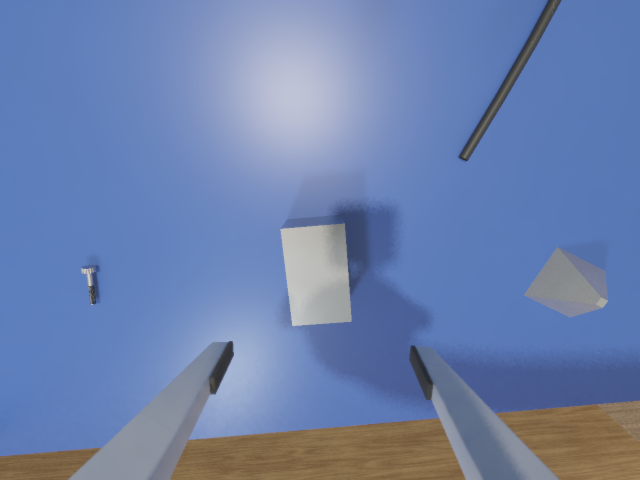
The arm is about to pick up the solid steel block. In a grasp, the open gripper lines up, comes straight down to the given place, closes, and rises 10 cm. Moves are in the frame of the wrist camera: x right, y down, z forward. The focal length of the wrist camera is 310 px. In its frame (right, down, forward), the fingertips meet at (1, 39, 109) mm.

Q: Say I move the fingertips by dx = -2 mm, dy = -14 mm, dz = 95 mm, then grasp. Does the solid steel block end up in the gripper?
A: No.

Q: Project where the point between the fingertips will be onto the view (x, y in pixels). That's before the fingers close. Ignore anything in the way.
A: (318, 277)

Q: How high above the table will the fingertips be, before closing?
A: 36 mm

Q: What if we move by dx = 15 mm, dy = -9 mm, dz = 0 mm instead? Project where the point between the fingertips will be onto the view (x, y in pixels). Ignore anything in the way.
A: (364, 323)

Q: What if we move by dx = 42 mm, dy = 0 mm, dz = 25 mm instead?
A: (418, 329)
